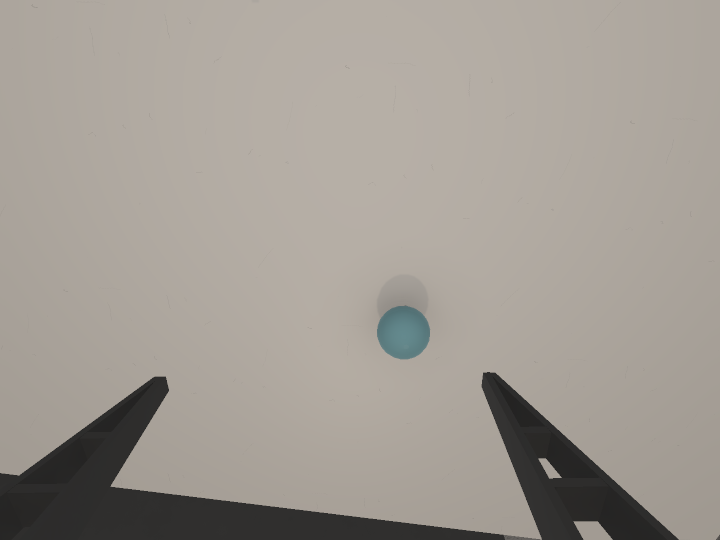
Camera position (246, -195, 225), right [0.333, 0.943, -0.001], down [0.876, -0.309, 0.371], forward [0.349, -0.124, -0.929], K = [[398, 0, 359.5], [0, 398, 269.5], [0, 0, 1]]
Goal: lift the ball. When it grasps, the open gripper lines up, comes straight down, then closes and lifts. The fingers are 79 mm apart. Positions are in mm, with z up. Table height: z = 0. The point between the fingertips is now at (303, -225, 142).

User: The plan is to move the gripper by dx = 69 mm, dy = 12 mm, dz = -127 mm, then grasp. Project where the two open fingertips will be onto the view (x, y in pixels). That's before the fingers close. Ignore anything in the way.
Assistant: (337, 333) and (467, 331)

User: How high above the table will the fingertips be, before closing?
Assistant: 15 mm

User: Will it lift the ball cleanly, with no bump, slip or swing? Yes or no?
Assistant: Yes
